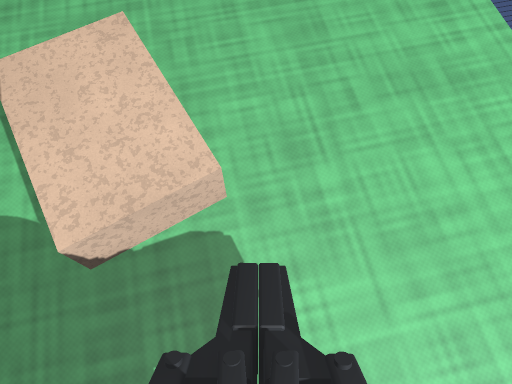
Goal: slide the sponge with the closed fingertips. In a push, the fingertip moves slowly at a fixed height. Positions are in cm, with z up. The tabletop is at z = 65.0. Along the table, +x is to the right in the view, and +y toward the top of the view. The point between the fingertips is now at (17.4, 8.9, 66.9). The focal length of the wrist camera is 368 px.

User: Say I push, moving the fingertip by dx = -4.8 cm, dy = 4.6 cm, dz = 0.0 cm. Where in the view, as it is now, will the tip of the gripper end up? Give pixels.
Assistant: (147, 182)

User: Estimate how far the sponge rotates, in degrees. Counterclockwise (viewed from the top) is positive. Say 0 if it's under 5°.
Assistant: 0

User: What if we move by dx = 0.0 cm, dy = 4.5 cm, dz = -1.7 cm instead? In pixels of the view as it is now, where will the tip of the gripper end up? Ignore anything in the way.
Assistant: (258, 199)

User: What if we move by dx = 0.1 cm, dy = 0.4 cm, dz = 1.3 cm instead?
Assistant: (260, 271)

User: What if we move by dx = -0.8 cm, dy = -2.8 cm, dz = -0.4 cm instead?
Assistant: (236, 370)

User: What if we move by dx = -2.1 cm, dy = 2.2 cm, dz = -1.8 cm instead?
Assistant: (210, 247)

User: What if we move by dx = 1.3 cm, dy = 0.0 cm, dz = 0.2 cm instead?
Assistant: (293, 288)

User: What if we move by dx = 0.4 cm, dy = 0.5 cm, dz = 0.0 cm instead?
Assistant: (268, 275)
